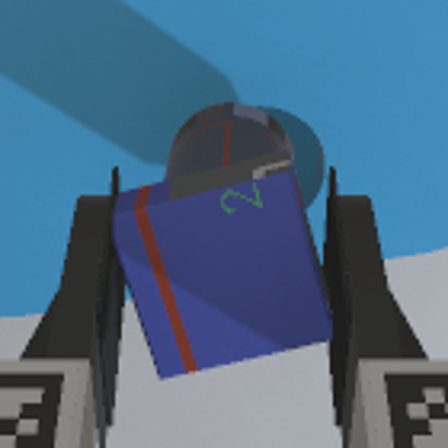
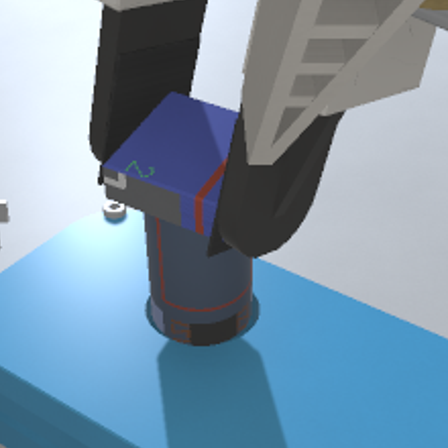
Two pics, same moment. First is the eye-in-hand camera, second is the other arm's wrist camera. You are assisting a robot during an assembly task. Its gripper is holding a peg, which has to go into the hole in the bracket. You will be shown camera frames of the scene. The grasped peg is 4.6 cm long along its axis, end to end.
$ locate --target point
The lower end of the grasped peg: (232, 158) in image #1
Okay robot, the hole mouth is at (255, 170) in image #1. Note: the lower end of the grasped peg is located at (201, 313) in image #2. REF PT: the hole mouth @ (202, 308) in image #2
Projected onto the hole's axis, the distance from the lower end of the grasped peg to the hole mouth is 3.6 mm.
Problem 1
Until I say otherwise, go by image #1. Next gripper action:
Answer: Swing the peg's back end 5 degrees right and 8 degrees to the far side, pivoting on its leading end. Move the peg 3 mm right and 5 mm to the far side. Then slide it straight in.
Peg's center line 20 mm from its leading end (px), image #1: (228, 204)
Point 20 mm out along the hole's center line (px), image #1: (267, 231)
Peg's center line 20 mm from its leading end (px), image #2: (198, 245)
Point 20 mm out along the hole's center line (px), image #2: (201, 231)
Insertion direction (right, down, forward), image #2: [0.08, 0.83, 0.55]
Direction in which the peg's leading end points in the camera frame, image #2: [0.11, 0.72, 0.68]
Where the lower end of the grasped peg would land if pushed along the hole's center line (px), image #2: (201, 326)
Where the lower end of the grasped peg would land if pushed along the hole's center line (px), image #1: (230, 148)
